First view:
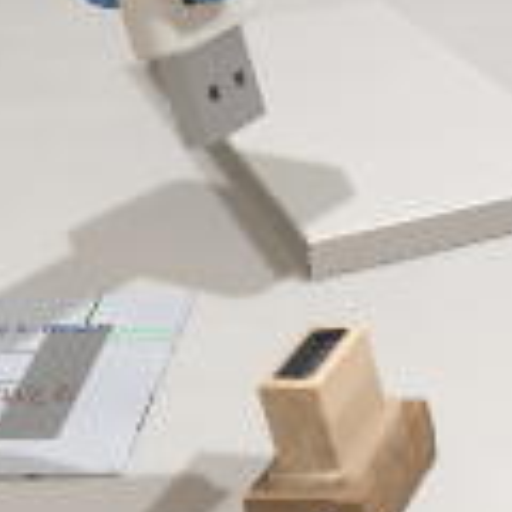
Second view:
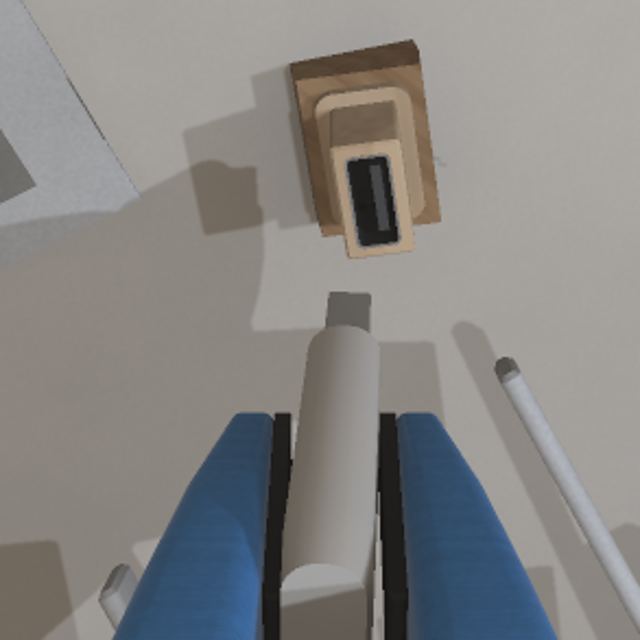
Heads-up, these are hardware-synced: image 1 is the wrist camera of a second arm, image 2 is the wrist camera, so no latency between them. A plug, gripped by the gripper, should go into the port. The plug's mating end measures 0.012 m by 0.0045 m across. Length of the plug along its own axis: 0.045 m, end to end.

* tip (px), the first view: (226, 130)
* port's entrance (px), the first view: (311, 352)
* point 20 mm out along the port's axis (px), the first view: (273, 215)
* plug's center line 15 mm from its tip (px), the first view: (189, 13)
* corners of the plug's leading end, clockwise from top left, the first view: (183, 149), (240, 115), (268, 112), (211, 147)
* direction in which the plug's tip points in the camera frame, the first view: [0.22, 0.90, 0.38]
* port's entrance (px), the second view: (373, 201)
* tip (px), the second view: (349, 339)
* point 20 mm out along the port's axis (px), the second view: (377, 281)
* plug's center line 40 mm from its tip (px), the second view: (327, 603)
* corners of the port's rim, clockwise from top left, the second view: (346, 160), (386, 155), (399, 241), (359, 246)
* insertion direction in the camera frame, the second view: [0.00, -0.41, 0.91]
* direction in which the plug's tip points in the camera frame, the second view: [0.05, -0.38, 0.92]
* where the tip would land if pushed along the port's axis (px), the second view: (347, 204)
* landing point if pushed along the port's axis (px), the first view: (289, 352)
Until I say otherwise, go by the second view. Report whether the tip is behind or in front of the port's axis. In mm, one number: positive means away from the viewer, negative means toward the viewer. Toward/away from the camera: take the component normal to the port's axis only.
0
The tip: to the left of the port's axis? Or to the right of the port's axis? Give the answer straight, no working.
left
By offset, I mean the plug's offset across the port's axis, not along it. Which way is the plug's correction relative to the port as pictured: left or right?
Right
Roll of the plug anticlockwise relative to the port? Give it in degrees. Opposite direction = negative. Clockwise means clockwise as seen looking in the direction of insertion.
-8
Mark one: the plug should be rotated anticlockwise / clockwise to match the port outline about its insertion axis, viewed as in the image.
anticlockwise
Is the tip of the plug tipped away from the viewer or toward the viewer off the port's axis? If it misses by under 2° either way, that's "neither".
neither
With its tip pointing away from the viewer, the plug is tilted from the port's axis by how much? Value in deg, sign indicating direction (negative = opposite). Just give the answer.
2
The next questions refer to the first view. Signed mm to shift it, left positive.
-3 mm
